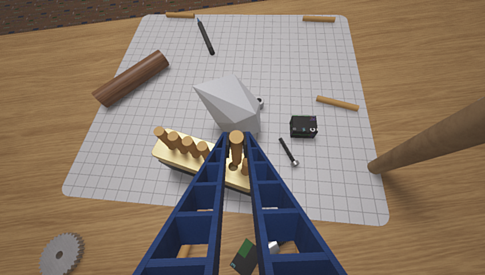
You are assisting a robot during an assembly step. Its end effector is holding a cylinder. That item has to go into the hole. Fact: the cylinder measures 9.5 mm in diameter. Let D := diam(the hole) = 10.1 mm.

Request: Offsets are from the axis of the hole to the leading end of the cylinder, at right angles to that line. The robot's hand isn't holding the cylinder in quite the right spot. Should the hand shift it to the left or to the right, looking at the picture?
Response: It should shift it to the left.
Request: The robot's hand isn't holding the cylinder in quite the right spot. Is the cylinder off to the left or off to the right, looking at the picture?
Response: It's off to the right.
